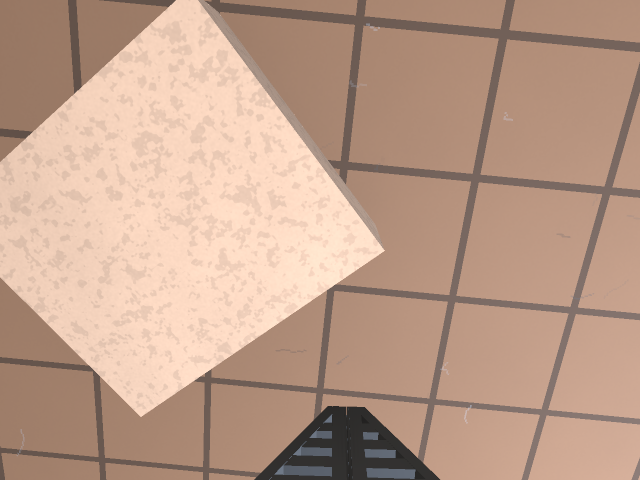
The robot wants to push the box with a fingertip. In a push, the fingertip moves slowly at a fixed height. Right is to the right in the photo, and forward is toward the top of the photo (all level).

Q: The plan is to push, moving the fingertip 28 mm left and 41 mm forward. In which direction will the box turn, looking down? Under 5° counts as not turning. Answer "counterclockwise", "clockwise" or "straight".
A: straight
